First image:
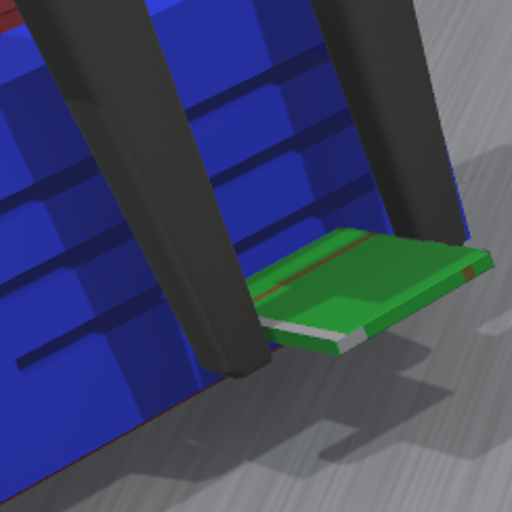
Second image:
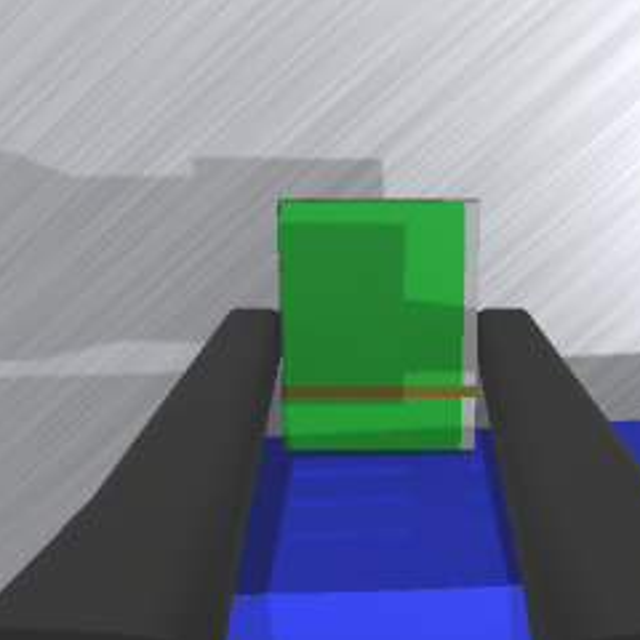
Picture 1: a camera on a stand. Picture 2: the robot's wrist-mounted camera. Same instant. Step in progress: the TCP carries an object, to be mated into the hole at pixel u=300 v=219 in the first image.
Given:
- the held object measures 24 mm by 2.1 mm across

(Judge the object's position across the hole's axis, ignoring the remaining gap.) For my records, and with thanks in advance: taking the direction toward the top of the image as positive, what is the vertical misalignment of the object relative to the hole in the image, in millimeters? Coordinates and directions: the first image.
-7.8 mm

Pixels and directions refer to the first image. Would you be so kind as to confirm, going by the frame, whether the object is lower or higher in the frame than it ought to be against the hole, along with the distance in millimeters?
Lower, 7.8 mm

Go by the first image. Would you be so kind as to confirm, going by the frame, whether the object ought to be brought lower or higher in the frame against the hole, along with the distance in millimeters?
Higher, 7.8 mm

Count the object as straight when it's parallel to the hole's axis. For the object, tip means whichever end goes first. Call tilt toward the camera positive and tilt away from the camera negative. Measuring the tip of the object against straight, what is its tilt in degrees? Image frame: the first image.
-5°

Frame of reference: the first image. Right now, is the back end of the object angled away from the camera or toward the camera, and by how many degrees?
Toward the camera, 5 degrees

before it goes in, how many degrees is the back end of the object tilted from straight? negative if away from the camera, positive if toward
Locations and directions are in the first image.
+5°

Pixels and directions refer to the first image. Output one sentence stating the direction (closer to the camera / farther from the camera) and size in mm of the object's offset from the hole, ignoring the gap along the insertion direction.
The object is 4.5 mm closer to the camera.

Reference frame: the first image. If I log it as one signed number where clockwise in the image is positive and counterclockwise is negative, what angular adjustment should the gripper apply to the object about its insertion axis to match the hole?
2°

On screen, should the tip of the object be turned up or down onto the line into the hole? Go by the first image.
up

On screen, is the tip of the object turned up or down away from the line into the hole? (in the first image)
down

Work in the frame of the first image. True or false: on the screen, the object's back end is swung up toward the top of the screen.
True
